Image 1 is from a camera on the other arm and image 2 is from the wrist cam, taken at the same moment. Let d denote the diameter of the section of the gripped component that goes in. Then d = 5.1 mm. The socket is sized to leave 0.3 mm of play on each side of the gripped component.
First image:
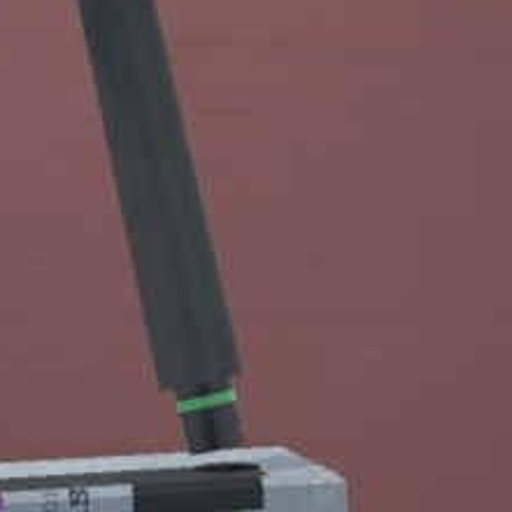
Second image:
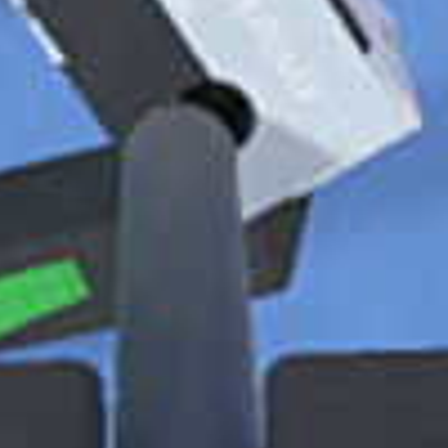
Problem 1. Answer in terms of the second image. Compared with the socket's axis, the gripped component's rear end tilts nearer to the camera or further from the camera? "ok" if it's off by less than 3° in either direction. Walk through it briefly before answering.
If it were straight, the gripped component would be seen about 28° from end-on
It's seen about 17° from end-on
Its rear end leans 28 - 17 = 11° nearer to the camera, so its tip points further from the camera
So: nearer
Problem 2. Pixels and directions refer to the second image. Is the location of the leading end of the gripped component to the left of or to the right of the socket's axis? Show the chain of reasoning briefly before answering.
Tip at (178, 135), socket at (212, 119)
Gap along the axis ≈ 1.9 mm
Pushed straight in, it lands at (178, 122)
Its miss has a component of 34.2 px to the left
Scale that way ≈ 14.24 px/mm
Offset = 34.2 / 14.24 = 2.4 mm
So: left
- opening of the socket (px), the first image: (225, 467)
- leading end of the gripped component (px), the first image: (217, 449)
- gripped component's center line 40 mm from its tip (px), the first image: (119, 16)
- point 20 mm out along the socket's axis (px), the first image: (215, 241)
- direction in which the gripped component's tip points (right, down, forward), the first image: [0.22, 0.96, -0.17]
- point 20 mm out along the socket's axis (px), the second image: (226, 274)
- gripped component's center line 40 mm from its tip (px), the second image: (185, 375)
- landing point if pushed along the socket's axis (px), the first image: (218, 471)
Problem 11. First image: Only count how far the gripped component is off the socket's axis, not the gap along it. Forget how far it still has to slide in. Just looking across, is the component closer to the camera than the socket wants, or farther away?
closer
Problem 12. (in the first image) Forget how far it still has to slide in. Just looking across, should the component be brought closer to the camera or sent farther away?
farther away
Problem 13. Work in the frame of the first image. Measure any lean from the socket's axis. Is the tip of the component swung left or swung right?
It's swung right.
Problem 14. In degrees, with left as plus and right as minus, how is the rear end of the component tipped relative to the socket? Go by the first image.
+10°
